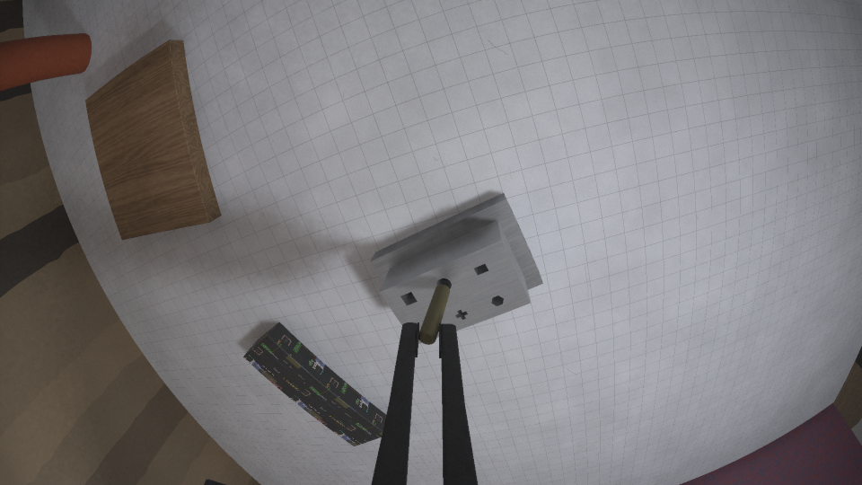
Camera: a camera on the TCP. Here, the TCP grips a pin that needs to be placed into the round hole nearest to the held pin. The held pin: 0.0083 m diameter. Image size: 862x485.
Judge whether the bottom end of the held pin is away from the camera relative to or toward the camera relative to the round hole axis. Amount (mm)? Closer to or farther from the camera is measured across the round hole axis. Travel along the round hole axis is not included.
1.2 mm toward
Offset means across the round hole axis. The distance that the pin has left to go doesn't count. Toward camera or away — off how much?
1.2 mm toward the camera.
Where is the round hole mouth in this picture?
(443, 284)
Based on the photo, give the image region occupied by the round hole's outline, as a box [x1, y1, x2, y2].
[436, 278, 451, 291]
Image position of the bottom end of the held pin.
(443, 289)
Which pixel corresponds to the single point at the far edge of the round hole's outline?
(443, 291)
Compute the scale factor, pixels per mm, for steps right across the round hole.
1.8
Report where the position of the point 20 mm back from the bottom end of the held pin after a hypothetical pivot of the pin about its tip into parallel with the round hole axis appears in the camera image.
(439, 310)
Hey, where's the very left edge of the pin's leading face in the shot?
(437, 288)
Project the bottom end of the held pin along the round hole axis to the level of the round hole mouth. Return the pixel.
(444, 283)
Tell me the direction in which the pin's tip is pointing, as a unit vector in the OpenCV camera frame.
[0.19, -0.41, 0.89]
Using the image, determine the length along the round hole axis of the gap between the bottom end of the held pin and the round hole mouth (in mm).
7.3
